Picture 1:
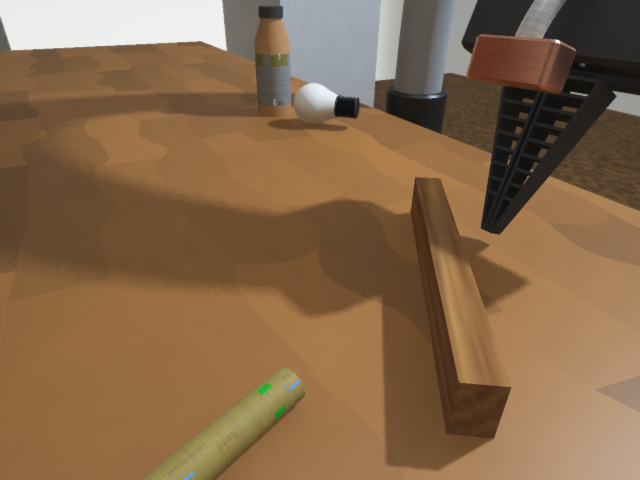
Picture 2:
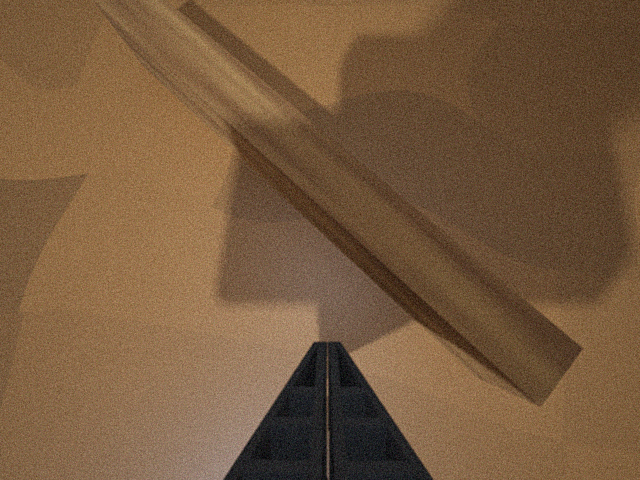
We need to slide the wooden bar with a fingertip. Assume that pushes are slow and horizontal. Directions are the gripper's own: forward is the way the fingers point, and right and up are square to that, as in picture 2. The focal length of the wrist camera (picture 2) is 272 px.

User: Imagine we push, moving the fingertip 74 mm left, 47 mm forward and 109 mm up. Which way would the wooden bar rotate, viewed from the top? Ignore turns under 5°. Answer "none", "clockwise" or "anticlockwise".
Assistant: none

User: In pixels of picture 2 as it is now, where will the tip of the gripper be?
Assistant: (156, 69)

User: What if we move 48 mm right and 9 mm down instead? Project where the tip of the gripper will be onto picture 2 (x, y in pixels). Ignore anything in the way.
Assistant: (472, 384)
